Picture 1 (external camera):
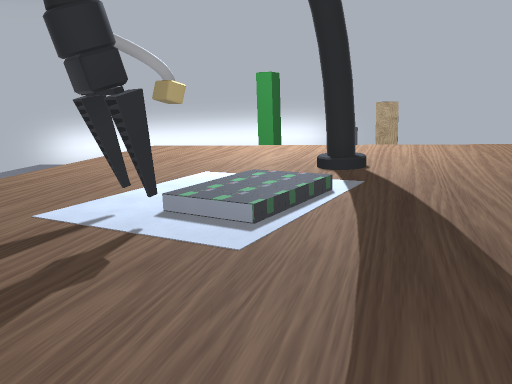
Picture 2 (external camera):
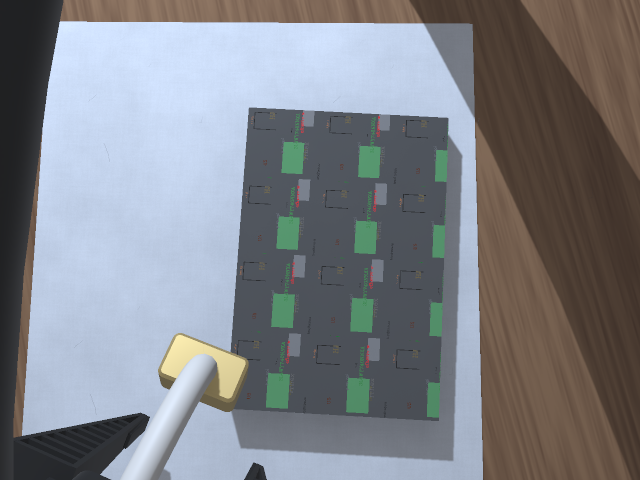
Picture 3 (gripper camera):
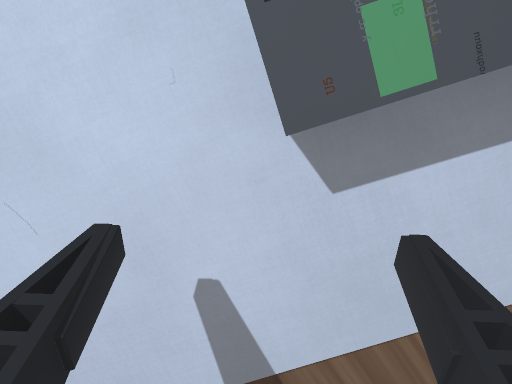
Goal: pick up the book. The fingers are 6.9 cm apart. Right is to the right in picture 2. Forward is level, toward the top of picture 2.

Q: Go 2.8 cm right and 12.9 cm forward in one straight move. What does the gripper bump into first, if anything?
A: Nothing
